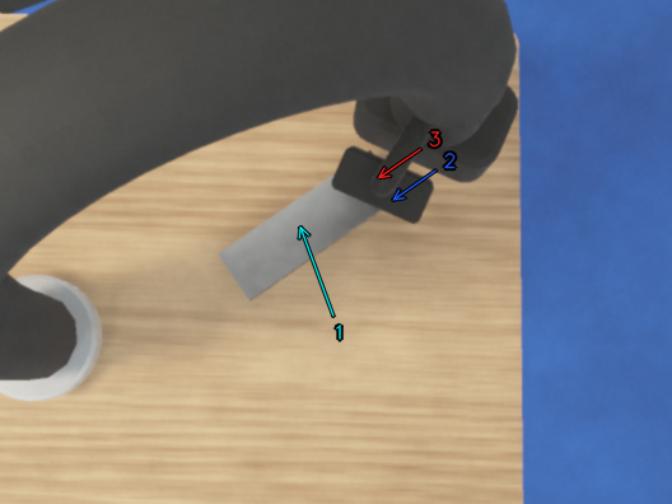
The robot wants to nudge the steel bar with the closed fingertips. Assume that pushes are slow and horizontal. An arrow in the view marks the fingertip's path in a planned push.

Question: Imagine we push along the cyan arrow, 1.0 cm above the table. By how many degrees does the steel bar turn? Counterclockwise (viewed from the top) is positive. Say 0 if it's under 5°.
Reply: -20
